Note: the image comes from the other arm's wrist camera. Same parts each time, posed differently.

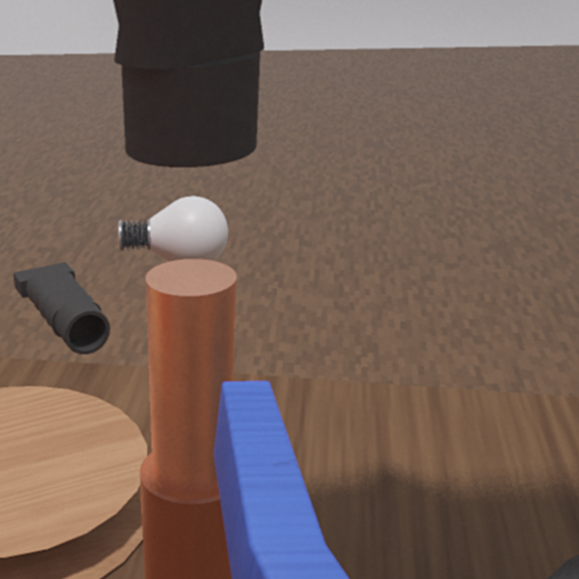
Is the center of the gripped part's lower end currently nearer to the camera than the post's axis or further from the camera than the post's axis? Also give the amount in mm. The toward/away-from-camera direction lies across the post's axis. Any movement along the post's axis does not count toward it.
0.0 mm
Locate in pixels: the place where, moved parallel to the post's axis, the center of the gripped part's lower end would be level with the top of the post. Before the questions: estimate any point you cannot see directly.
(190, 276)

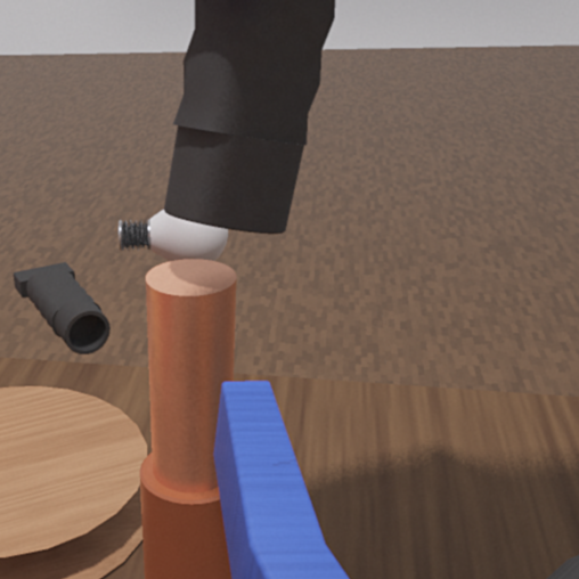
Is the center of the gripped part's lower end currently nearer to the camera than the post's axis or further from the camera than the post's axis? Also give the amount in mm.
Further, 2.5 mm
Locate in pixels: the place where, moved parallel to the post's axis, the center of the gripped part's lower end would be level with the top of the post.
(223, 270)

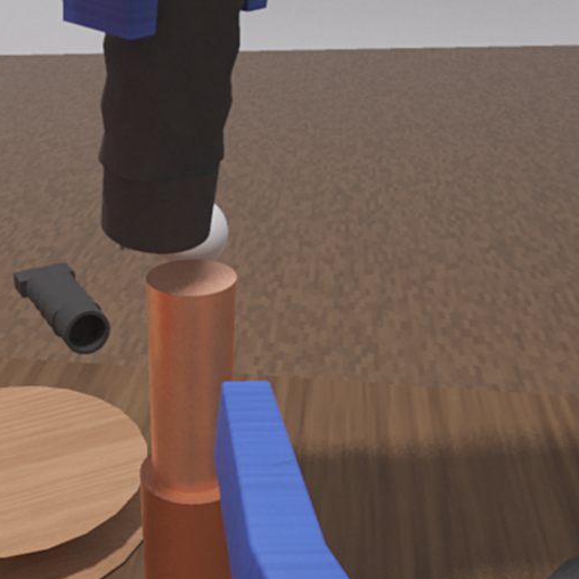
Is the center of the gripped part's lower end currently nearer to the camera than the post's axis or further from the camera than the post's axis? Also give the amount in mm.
Further, 18.1 mm
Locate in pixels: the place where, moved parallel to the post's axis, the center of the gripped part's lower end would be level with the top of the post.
(155, 241)

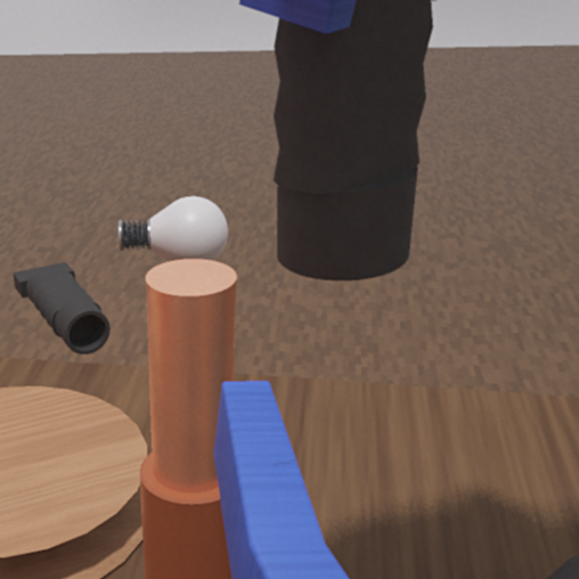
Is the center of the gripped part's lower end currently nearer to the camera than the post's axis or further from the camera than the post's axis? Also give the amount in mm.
Nearer, 2.2 mm
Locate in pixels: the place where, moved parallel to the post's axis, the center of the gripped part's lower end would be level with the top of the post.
(338, 284)

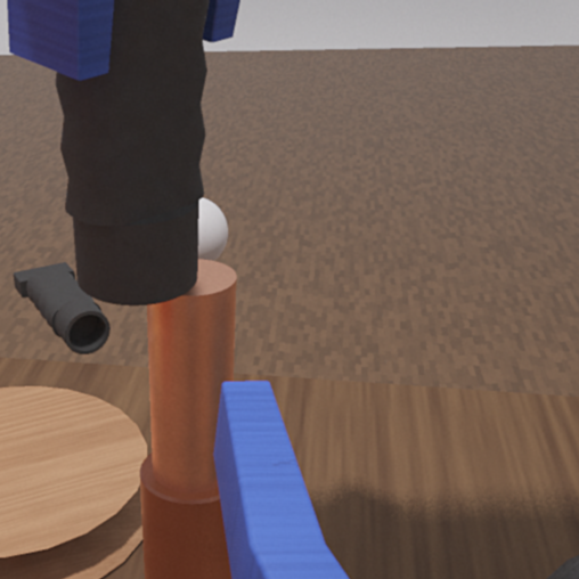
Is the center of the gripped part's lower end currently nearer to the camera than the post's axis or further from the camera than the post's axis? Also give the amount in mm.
Nearer, 1.3 mm
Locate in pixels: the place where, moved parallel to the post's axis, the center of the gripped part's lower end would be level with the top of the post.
(137, 281)

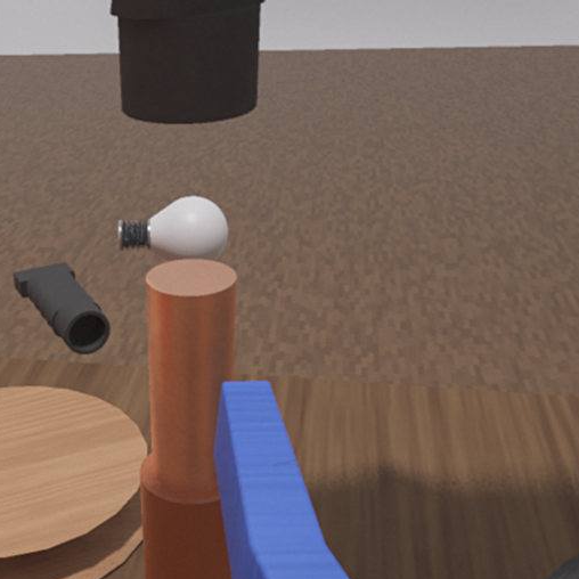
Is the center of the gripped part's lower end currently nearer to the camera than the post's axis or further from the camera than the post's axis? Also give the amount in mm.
Nearer, 0.3 mm
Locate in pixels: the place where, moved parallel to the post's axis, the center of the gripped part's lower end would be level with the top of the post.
(189, 277)

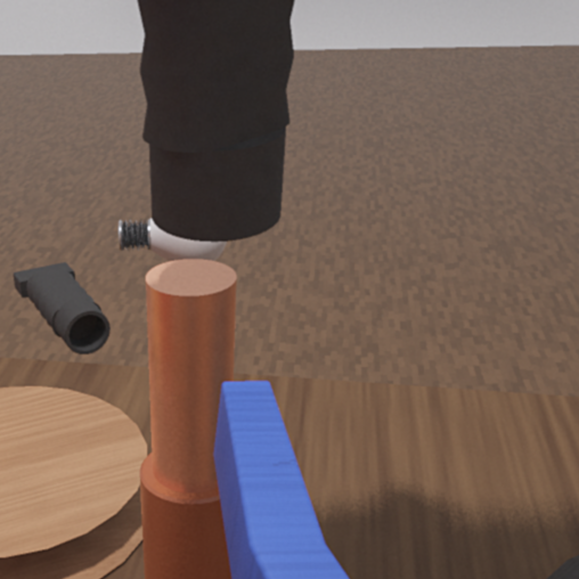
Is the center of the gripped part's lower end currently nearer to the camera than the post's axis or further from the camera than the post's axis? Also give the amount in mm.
Nearer, 3.1 mm
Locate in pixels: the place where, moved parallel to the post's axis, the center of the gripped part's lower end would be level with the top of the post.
(214, 283)

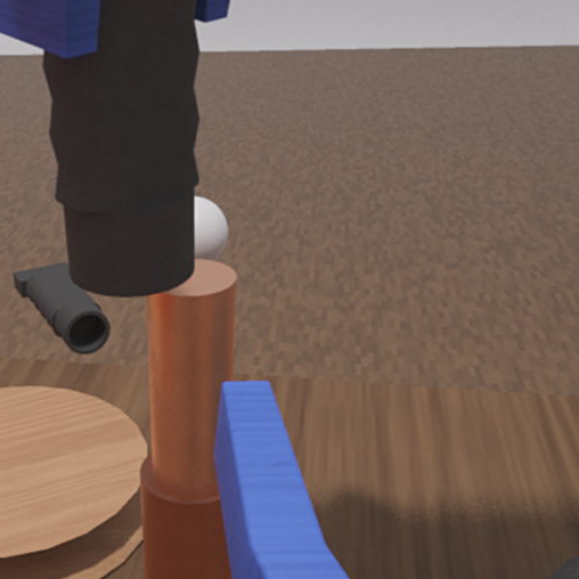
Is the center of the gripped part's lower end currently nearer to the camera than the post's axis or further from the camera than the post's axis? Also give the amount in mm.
Nearer, 5.7 mm
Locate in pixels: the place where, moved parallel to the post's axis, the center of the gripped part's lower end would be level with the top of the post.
(132, 291)
